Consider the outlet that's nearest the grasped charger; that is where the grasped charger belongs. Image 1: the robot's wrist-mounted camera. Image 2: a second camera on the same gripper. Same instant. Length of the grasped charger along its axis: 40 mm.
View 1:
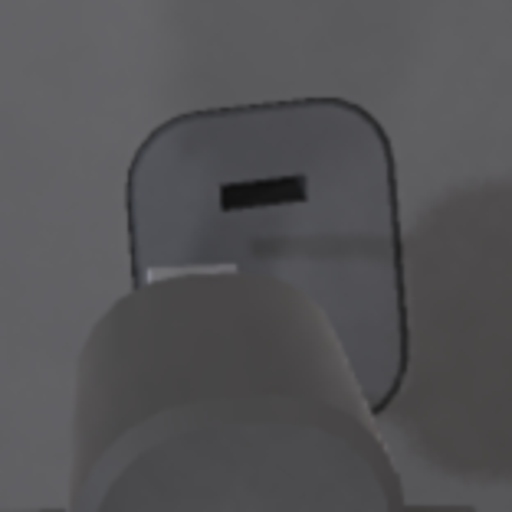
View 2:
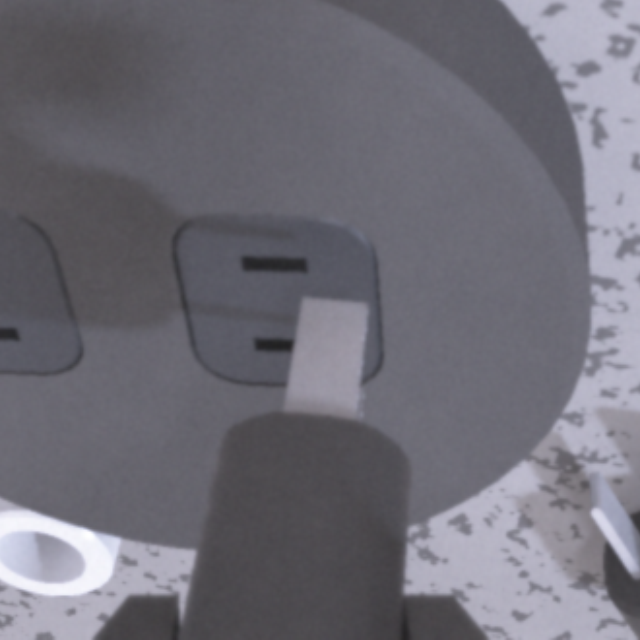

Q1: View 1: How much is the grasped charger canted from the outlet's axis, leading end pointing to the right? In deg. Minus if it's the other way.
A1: 0
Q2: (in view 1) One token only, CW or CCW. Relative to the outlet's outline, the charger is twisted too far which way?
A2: CW
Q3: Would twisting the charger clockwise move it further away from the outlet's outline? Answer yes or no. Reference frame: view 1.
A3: Yes
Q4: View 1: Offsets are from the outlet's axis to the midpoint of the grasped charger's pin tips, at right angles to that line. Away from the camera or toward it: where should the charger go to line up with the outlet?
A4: Toward it
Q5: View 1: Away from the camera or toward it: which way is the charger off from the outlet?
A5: away
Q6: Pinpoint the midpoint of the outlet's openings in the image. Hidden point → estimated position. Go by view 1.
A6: [269, 271]
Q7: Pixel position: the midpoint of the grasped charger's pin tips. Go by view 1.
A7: [191, 360]
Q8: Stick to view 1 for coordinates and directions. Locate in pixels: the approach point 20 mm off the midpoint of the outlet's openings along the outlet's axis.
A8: [302, 361]
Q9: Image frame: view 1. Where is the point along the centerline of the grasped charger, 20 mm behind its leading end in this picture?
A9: [211, 476]
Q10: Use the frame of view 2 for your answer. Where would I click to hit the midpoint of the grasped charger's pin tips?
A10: [334, 346]
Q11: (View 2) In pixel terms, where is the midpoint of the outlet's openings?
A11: [279, 306]
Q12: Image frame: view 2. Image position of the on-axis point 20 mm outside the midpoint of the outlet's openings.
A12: [251, 461]
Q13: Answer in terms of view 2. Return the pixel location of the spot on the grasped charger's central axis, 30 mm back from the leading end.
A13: [296, 623]
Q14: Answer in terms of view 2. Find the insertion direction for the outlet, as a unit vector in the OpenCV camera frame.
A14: [0.13, -0.63, 0.77]
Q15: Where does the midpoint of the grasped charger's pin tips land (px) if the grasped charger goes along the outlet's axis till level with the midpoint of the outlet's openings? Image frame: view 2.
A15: [342, 287]
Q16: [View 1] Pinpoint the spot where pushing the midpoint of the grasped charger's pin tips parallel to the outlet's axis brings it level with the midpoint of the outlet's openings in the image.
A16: [185, 324]
